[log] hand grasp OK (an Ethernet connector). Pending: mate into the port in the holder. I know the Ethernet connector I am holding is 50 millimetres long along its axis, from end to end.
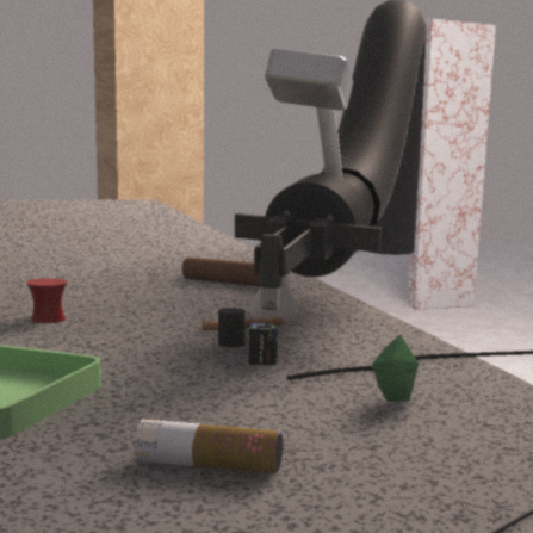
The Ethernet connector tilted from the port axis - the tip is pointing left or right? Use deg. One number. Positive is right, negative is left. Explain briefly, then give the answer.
Tip at (269, 308)
50 mm back along its center line: (271, 235)
If it were straight, that would be at (271, 235)
The difference has a component of 0.2 px right
At about 1.5 px/mm, that's 0.2 / 1.5 = 0.1 mm
Its back end leans asin(0.1 / 50) = 0° that way
Final answer: 0
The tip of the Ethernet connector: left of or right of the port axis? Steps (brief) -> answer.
Tip at (269, 308), port at (263, 326)
Gap along the axis ≈ 13.7 mm
Pushed straight in, it lands at (269, 328)
Its miss has a component of 5.6 px right
Scale that way ≈ 1.46 px/mm
Offset = 5.6 / 1.46 = 3.8 mm
Final answer: Right
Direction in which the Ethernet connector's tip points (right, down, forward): [-0.05, 0.97, 0.22]
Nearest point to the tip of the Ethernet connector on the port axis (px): (264, 307)
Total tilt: 2°
